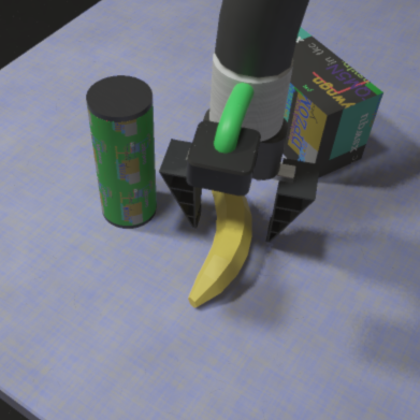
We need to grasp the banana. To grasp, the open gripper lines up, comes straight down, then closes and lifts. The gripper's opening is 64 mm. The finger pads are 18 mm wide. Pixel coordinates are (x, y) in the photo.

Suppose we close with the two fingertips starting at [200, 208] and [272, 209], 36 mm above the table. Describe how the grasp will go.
The fingers miss it, and close on air.
